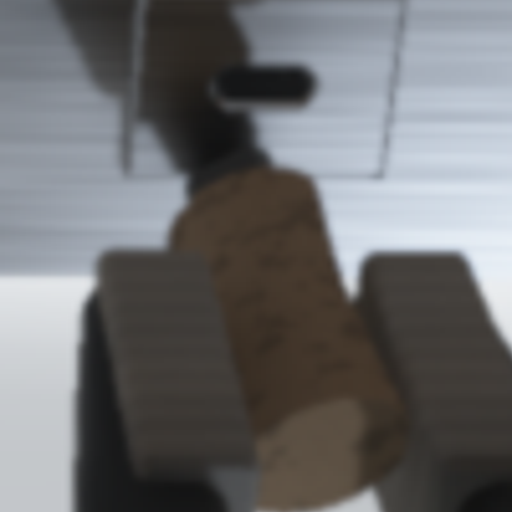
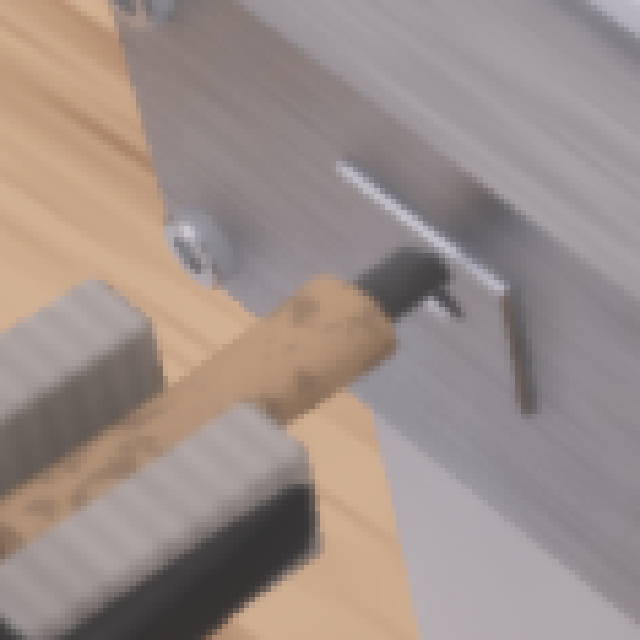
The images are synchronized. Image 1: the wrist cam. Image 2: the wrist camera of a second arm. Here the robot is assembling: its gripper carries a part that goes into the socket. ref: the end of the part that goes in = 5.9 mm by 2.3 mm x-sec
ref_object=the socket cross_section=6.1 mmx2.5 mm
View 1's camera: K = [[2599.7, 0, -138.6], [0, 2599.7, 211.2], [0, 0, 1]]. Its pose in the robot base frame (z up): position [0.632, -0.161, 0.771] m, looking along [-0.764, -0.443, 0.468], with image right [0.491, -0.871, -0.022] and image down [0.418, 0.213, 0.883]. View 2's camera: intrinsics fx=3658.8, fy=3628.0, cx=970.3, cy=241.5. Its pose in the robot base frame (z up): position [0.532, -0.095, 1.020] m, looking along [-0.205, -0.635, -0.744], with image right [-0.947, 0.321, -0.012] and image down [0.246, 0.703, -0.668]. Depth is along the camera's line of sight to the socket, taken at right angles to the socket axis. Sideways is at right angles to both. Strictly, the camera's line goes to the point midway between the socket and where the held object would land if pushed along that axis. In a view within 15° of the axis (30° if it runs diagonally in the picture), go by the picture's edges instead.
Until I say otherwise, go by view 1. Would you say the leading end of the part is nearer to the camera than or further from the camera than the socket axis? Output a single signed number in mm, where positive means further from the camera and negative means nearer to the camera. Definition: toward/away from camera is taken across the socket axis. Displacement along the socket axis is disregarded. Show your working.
View 1: tip at [227, 173], socket at [264, 87]
View 2: tip at [426, 264], socket at [430, 293]
Let g be the gap along the axis, d the offset away from view 1's camera, and s the offset to the right in view 1
s ≈ -4.0 mm
In view 1 it looks 4.2 mm out along the axis: 0.46 g + 0.89 d + 0.02 s = 4.2
In view 2 it looks -0.9 mm out along the axis: 0.93 g - 0.19 d + 0.31 s = -0.9
Solving: g = 1.2 mm, d = 4.2 mm
So: 4.2
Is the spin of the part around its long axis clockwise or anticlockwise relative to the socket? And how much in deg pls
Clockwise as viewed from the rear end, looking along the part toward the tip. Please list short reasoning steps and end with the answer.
Across its tip, its midline runs from [185, 193] to [269, 153]
Matched to the socket, that would run from [180, 173] to [273, 173]
So it's rolled about 29° anticlockwise
So: 29° anticlockwise
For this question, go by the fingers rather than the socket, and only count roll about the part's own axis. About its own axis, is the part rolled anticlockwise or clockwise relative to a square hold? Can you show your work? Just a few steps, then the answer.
Across its tip, its midline runs from [185, 193] to [269, 153]
Square in the fingers, that would run from [180, 173] to [273, 173]
So it's rolled about 29° anticlockwise
So: Anticlockwise
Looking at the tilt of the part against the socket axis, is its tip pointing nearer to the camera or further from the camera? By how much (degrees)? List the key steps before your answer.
Tip at [227, 173]
30 mm back along its center line: [314, 433]
If it were straight, that would be at [313, 433]
The difference has a component of 0.2 px further from the camera
At about 15.78 px/mm, that's 0.2 / 15.78 = 0.0 mm
Its rear end leans asin(0.0 / 30) = 0° that way
So: 0°
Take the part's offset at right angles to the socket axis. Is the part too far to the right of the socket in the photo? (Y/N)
N
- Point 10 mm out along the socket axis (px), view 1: [292, 159]
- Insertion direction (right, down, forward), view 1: [-0.03, -0.47, 0.88]
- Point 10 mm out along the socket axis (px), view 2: [312, 378]
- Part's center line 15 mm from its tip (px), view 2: [243, 395]
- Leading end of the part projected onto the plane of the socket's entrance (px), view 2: [440, 254]
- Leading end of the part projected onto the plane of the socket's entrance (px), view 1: [224, 165]
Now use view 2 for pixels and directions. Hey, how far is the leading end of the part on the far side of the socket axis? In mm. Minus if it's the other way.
-5.6
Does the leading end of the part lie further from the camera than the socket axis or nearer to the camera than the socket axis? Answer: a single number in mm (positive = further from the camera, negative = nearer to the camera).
-5.6
